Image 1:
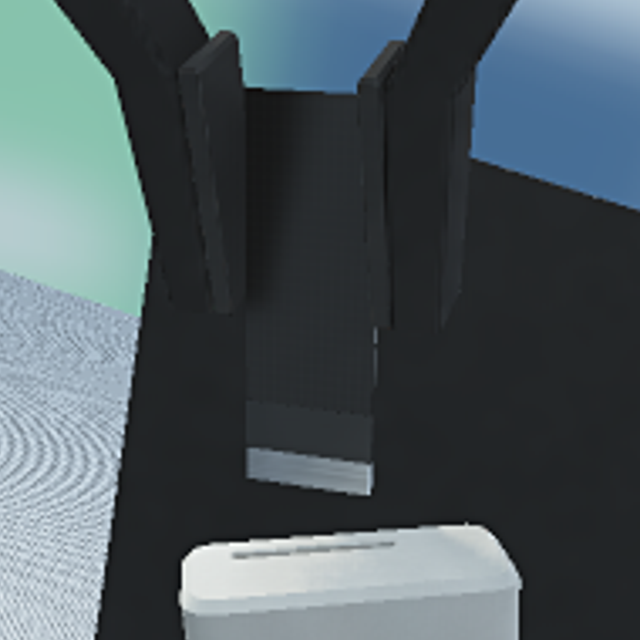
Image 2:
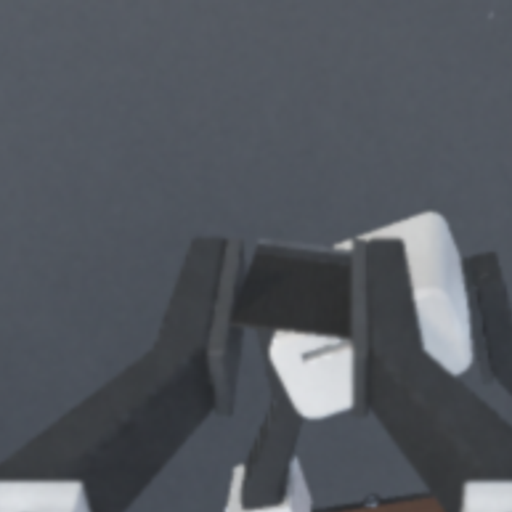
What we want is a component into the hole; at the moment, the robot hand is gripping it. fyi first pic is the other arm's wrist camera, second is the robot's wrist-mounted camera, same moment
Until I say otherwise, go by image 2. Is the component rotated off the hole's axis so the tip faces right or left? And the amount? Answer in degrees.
left, 2°
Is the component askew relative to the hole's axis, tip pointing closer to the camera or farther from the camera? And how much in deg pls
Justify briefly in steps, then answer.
Tip at (306, 246)
30 mm back along its center line: (296, 297)
If it were straight, that would be at (284, 314)
The difference has a component of 18.8 px closer to the camera
At about 5.68 px/mm, that's 18.8 / 5.68 = 3.3 mm
Its tail end leans asin(3.3 / 30) = 6° that way, so its tip points farther from the camera
=> farther, 6°
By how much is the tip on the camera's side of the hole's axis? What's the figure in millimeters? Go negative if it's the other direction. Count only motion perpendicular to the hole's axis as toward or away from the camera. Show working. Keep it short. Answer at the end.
Image 2: tip at (306, 246), hole at (345, 345)
Image 1: tip at (308, 485), hole at (313, 548)
Let g be the gap along the axis, d the offset away from image 2's camera, and s the offset to the right in image 2
s ≈ -11.7 mm
In image 2 it looks -17.0 mm out along the axis: 0.46 g + 0.88 d + 0.06 s = -17.0
In image 1 it looks 8.2 mm out along the axis: 0.94 g - 0.29 d - 0.18 s = 8.2
Solving: g = 0.7 mm, d = -18.9 mm
=> +18.9
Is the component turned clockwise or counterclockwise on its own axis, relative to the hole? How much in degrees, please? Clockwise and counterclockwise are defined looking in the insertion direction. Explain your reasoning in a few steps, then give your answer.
Across its tip, its midline runs from (259, 240) to (353, 251)
Matched to the hole, that would run from (263, 262) to (349, 228)
So it's rolled about 30° clockwise
=> clockwise, 30°
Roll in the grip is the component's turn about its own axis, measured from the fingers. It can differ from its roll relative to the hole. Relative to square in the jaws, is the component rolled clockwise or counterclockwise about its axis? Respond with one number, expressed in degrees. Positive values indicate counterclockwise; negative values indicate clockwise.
-7
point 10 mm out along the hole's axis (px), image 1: (307, 463)
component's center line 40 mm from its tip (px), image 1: (313, 141)
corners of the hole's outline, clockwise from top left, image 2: (300, 355), (388, 325), (392, 334), (304, 363)
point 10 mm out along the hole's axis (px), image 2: (341, 369)
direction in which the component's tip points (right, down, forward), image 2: [0.00, -0.32, 0.95]
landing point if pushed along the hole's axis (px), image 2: (306, 244)
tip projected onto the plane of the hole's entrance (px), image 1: (308, 490)
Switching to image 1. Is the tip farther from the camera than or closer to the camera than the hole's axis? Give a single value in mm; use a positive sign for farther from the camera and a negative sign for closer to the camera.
+22.1
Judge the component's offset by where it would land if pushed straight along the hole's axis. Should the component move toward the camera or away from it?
toward
